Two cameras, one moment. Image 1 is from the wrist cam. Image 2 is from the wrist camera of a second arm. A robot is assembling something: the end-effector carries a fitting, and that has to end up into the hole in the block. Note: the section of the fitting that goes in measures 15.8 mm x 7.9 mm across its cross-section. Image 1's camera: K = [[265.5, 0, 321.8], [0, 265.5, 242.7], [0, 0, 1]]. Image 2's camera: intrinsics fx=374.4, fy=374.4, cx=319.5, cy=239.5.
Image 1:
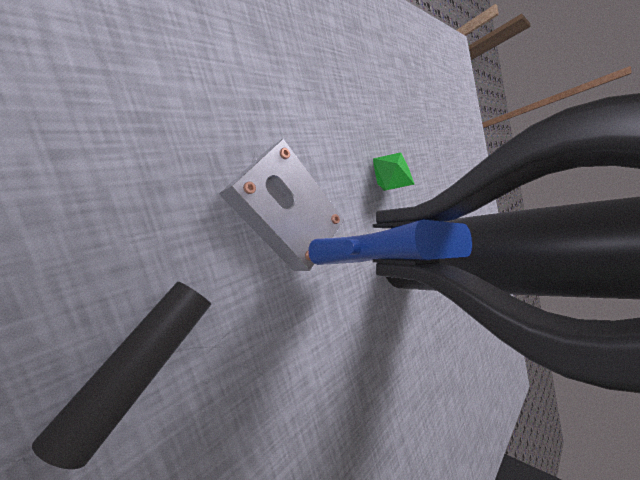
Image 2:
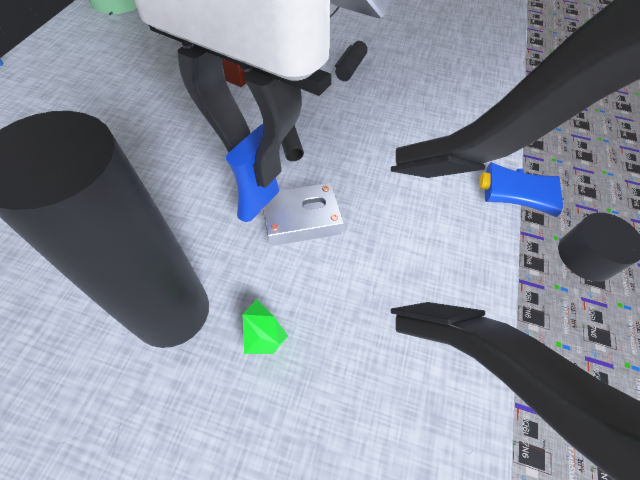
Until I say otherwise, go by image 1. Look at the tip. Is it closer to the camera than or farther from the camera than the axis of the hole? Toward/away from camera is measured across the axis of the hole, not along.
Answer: farther
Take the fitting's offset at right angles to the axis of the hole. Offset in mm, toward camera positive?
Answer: -20 mm
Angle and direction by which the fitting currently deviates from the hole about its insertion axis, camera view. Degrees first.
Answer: 44° counterclockwise
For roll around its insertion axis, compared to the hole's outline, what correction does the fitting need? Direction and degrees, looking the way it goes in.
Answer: Clockwise 44°
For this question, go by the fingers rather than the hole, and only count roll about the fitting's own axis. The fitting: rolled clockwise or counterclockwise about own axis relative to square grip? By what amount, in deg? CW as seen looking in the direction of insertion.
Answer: 0°
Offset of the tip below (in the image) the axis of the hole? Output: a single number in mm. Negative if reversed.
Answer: +34
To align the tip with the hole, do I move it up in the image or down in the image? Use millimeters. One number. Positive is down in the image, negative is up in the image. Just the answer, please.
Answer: -34
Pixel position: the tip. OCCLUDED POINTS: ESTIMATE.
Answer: (332, 251)
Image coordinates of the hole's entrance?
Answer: (280, 192)
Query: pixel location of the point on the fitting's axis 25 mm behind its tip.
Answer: (369, 248)
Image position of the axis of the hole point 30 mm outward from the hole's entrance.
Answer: (321, 175)
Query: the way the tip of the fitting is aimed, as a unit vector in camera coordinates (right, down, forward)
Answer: [-0.62, 0.09, 0.78]
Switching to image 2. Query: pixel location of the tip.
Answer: (259, 206)
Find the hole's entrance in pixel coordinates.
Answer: (314, 203)
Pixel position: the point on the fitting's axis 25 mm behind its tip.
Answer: (256, 183)
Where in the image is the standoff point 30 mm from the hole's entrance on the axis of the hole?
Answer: (315, 175)
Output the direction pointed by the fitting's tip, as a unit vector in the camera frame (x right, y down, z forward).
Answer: [-0.08, 0.52, 0.85]
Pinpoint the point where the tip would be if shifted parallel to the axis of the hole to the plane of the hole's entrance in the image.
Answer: (259, 209)
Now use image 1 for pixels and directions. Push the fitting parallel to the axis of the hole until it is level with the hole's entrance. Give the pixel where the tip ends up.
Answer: (327, 252)
